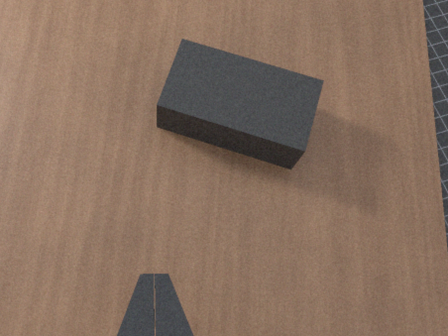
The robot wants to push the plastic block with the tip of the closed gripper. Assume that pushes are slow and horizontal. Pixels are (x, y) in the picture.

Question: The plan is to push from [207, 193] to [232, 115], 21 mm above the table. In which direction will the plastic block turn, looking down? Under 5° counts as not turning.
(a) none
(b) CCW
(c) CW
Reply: a
